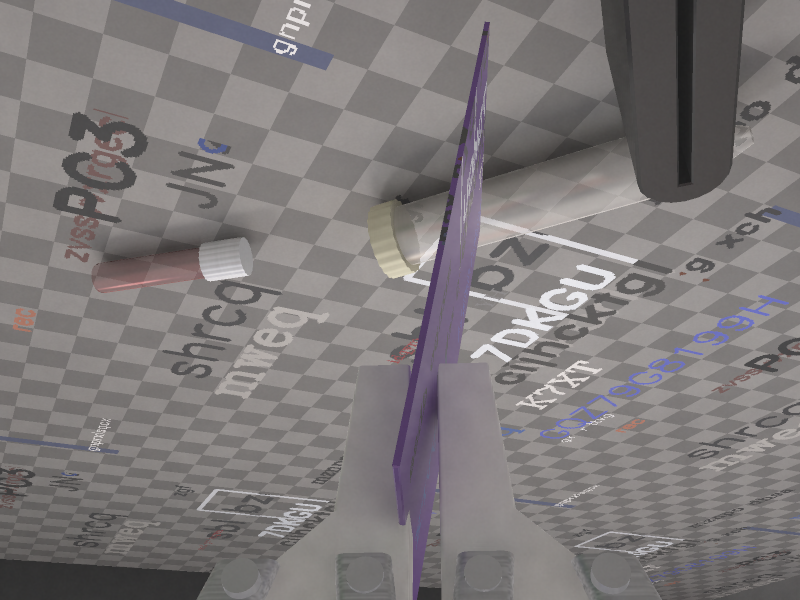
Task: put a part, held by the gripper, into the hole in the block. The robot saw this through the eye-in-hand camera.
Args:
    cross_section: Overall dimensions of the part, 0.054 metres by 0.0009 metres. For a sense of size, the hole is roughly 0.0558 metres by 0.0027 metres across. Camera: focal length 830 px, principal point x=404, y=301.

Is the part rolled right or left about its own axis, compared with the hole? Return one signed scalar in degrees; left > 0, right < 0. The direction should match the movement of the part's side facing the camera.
-13

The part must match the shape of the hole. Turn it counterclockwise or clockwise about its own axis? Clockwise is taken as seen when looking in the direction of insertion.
counterclockwise

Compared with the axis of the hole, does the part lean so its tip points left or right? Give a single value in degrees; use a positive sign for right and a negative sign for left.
10

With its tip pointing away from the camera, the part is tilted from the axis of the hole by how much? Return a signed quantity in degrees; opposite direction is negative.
10

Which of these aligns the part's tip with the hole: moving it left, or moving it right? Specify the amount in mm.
40.1 mm right

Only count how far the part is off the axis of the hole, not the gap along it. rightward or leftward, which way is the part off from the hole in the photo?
leftward
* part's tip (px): x=482, y=139
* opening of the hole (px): x=685, y=100
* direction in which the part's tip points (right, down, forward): [0.18, -0.79, 0.59]
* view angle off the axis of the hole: 49 degrees
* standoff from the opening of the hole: 4.4 mm
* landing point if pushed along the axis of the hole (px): x=480, y=122
